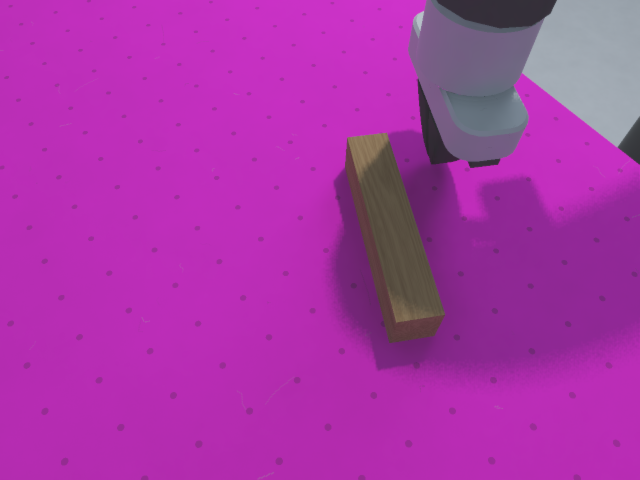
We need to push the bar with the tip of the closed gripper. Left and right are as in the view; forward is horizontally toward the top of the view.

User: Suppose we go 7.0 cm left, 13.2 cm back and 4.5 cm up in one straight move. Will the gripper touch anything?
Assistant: Yes
